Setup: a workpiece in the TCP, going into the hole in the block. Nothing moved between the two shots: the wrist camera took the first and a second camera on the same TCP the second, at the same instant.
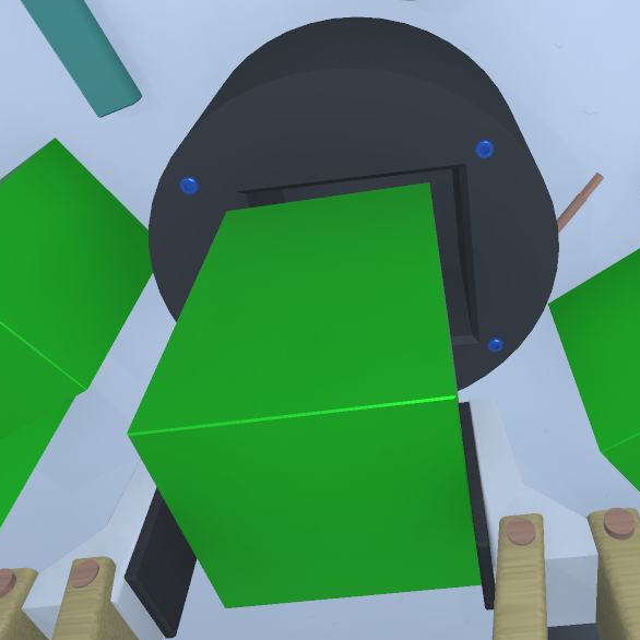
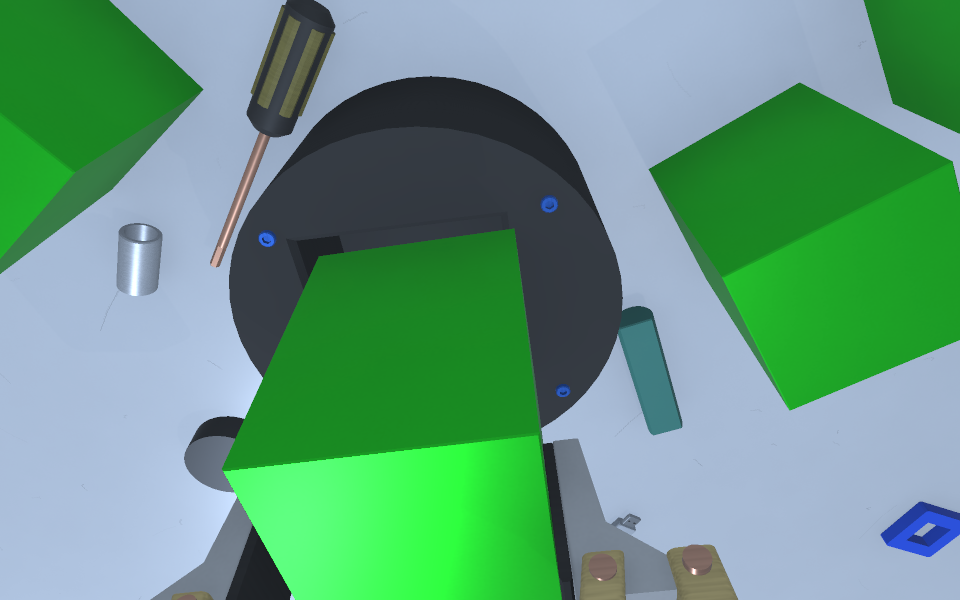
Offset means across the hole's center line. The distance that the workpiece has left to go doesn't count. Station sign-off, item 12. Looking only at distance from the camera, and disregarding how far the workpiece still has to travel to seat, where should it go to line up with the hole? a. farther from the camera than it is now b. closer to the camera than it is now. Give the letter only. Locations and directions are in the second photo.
a
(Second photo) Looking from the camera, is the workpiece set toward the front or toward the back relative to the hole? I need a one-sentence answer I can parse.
It is set toward the front.
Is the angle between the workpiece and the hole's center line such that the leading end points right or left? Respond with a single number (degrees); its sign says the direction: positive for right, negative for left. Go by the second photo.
0
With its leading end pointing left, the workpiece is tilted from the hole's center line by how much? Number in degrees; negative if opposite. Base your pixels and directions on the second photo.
0
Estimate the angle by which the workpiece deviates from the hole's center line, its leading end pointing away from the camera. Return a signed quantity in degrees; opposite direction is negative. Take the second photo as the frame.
0
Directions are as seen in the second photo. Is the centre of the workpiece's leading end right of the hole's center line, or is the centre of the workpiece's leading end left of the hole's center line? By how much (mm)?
right, 6 mm
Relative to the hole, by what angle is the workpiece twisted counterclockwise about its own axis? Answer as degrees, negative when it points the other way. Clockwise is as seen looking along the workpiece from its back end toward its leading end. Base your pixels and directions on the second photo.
+1
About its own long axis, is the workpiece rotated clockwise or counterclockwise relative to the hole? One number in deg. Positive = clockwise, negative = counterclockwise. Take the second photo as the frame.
-1
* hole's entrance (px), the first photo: (367,273)
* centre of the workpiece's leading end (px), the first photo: (346,279)
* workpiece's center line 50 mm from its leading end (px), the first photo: (334,403)
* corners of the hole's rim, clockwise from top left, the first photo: (244,197), (459,170), (472,338), (291,357)
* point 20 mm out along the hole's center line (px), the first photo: (365,314)
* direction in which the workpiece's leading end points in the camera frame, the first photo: [-0.01, -0.54, 0.84]
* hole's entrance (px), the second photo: (416,317)
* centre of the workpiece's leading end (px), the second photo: (434,322)
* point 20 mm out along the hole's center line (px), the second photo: (410,356)
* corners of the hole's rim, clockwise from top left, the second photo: (294,243), (501,218), (520,380), (346,398)
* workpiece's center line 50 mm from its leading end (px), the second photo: (422,441)
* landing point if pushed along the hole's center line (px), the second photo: (435,316)
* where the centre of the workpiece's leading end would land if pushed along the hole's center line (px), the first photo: (347,273)
